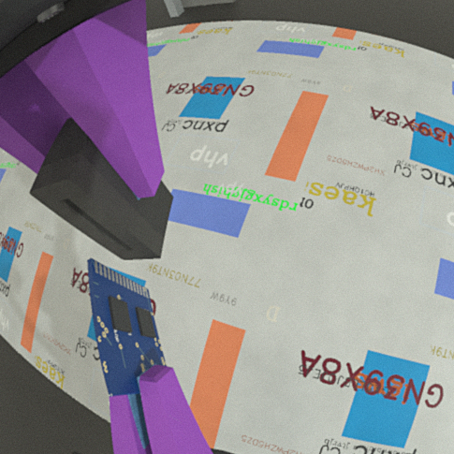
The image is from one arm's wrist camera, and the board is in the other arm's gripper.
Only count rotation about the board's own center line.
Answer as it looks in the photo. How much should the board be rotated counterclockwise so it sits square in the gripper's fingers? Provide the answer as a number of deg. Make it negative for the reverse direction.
0.1
